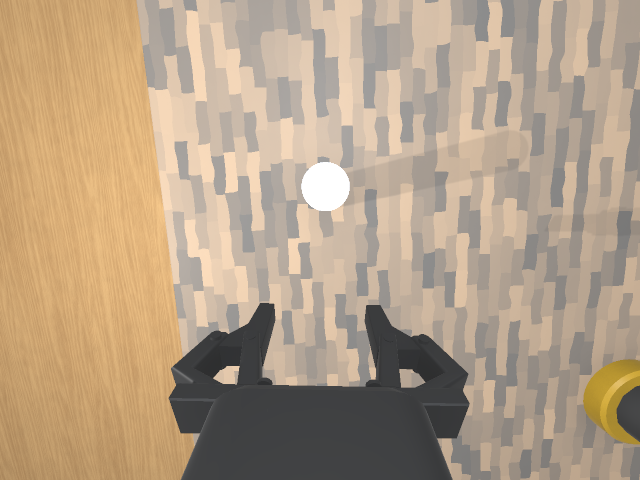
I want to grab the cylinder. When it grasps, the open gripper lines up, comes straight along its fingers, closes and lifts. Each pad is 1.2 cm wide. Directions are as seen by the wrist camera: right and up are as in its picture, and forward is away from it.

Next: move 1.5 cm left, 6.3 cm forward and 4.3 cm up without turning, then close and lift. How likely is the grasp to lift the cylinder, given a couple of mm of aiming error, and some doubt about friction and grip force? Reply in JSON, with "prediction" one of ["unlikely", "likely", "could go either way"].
{"prediction": "unlikely"}

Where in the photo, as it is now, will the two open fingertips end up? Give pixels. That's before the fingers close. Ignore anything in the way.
[270, 235] and [331, 236]

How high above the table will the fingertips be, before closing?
6.1 cm
